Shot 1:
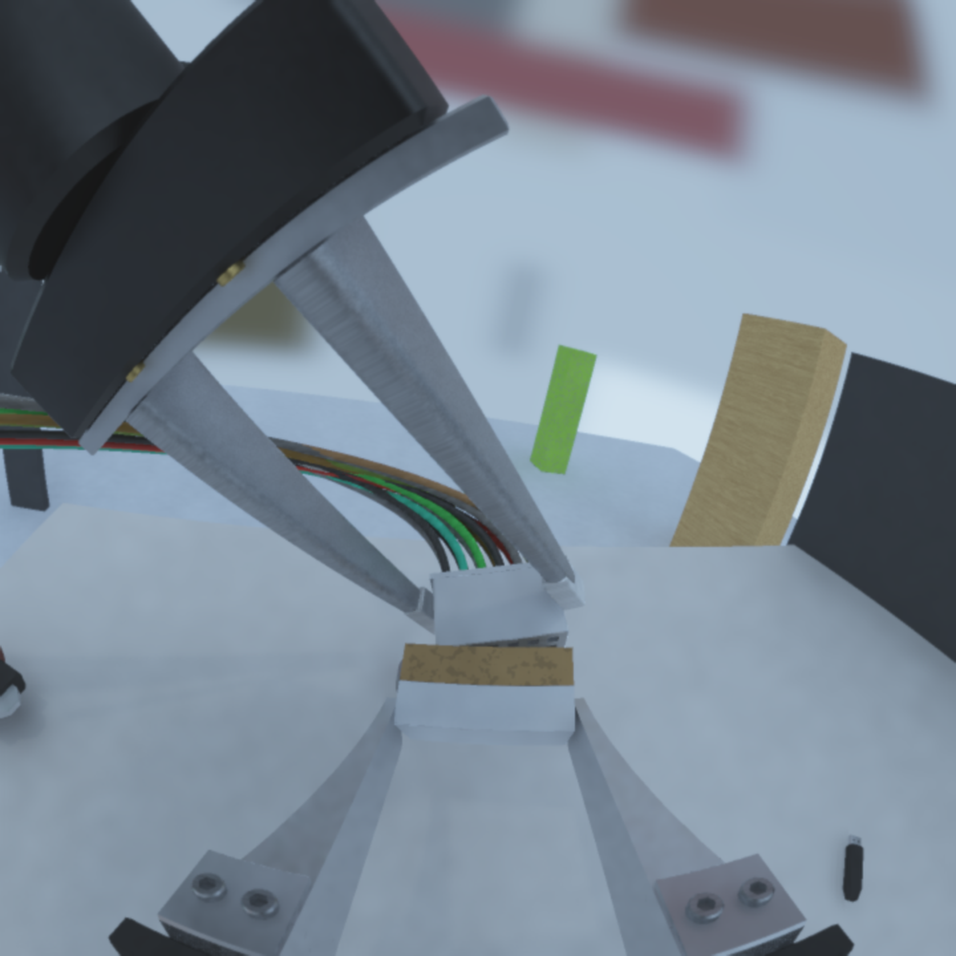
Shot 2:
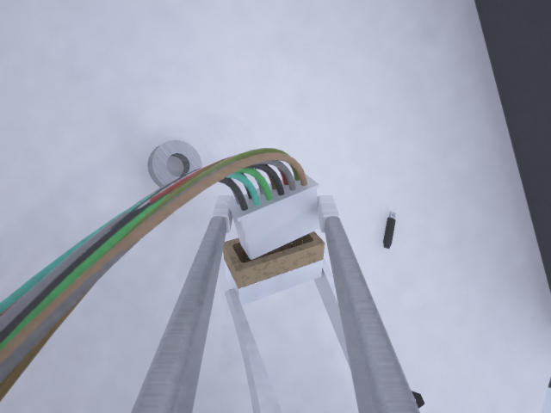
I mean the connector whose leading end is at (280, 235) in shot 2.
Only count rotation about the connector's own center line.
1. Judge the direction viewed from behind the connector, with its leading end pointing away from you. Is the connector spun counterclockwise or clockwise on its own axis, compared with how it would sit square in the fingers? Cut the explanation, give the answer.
Counterclockwise
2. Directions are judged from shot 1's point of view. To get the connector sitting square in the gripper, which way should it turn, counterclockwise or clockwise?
Counterclockwise
